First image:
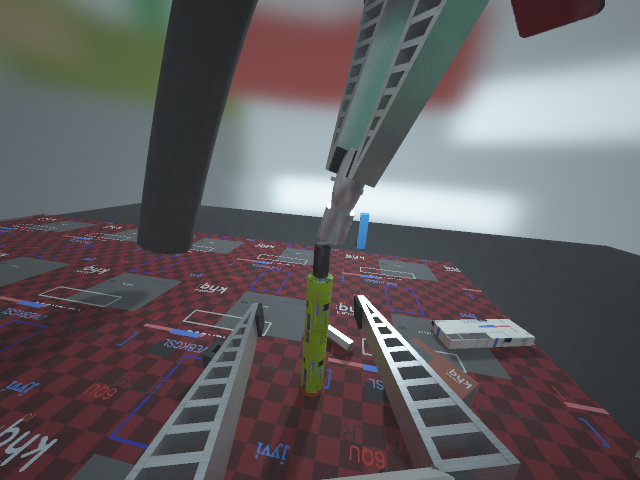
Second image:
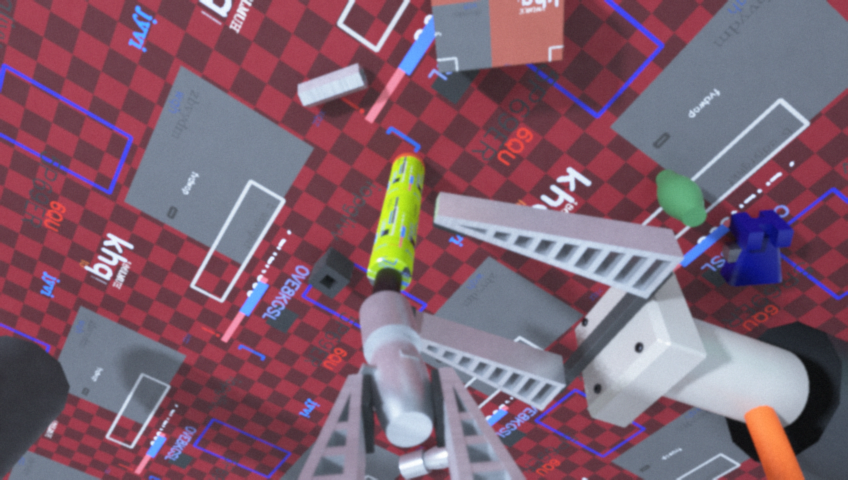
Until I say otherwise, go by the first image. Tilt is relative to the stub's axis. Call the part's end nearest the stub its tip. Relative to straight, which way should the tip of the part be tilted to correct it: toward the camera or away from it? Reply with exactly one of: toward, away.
toward
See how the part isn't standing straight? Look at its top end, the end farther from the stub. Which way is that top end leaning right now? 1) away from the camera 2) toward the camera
2
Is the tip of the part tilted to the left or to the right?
The tip is tilted to the left.
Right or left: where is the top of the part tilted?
right
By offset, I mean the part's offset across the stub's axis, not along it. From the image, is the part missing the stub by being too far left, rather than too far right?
No
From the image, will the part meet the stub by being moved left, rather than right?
Yes
